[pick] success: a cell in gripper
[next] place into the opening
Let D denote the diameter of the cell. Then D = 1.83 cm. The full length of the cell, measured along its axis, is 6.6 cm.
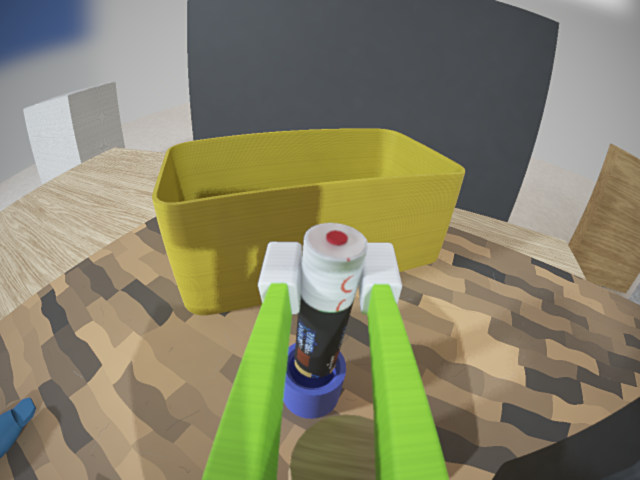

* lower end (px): (315, 360)
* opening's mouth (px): (312, 365)
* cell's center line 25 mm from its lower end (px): (321, 326)
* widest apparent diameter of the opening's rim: 48 px
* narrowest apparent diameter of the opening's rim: 40 px
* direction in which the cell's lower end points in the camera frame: [-0.11, 0.81, 0.58]
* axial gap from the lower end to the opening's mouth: 0.8 mm
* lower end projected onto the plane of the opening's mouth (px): (315, 361)
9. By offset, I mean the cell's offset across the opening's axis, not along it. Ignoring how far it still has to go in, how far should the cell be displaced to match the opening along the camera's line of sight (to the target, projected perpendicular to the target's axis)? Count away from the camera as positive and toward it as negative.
-2.4 mm
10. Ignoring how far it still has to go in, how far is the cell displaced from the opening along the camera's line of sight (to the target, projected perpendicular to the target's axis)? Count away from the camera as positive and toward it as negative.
+2.4 mm
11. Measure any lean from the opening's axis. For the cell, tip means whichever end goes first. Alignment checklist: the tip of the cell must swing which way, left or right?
right
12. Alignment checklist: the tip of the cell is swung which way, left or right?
left
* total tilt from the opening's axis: 3°
